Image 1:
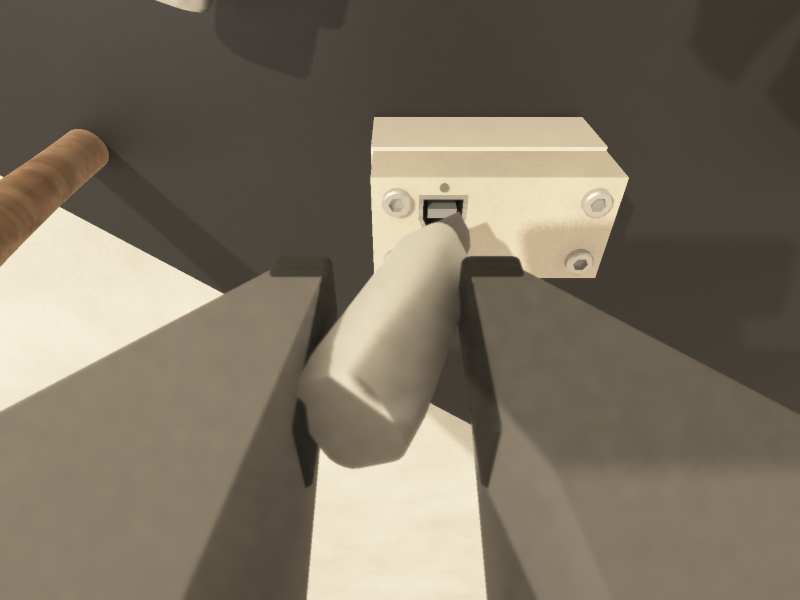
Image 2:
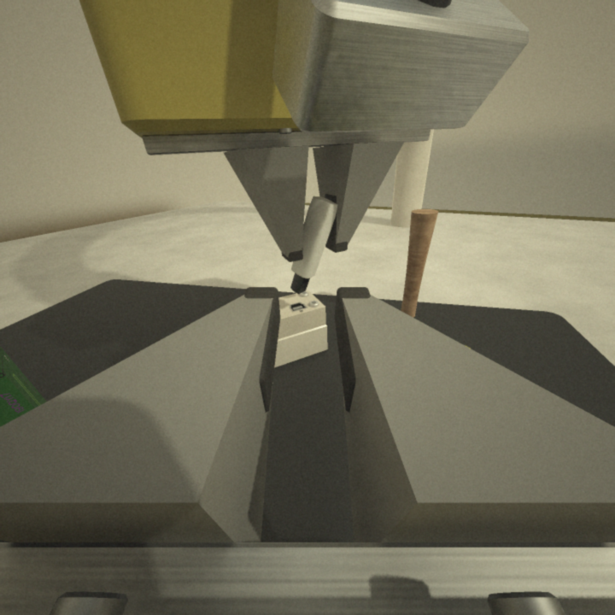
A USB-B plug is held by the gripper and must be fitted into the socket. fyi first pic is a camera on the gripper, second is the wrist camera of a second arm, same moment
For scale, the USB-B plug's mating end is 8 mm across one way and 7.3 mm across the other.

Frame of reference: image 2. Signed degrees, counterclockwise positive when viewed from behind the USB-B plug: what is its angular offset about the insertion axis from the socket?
+32.0
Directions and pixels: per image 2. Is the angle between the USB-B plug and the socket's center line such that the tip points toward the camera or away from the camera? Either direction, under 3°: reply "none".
away
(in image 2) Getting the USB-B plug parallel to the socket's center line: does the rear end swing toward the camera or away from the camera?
away
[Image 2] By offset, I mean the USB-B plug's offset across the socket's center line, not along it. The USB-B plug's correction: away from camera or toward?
Away from the camera.
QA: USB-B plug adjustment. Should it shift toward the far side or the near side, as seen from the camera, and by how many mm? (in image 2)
Far side, 3.2 mm
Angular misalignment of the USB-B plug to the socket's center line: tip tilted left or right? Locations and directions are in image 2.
left
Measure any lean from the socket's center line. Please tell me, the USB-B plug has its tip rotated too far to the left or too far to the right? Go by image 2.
Too far to the left.
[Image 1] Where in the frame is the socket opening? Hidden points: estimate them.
[442, 215]
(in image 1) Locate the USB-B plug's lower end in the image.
[449, 235]
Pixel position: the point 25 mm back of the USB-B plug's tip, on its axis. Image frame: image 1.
[417, 295]
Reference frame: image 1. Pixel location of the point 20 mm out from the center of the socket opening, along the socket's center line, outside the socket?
[450, 269]
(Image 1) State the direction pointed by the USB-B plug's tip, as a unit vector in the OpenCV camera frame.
[0.29, -0.46, 0.84]
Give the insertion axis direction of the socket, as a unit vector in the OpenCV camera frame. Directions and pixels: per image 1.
[0.00, -0.64, 0.77]
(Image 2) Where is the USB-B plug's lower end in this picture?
[297, 289]
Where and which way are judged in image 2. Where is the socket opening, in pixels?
[297, 306]
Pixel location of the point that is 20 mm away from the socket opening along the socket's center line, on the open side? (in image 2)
[294, 278]
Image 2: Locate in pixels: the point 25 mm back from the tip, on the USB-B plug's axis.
[309, 252]
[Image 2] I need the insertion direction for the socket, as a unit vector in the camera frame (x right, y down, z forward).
[0.06, 0.86, 0.50]
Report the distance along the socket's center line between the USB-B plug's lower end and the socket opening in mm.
13.5 mm
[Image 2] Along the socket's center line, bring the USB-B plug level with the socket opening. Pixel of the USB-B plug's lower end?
[299, 309]
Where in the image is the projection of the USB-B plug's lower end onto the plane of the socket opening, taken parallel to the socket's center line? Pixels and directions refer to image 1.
[444, 201]
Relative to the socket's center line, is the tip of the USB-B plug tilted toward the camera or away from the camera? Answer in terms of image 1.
away
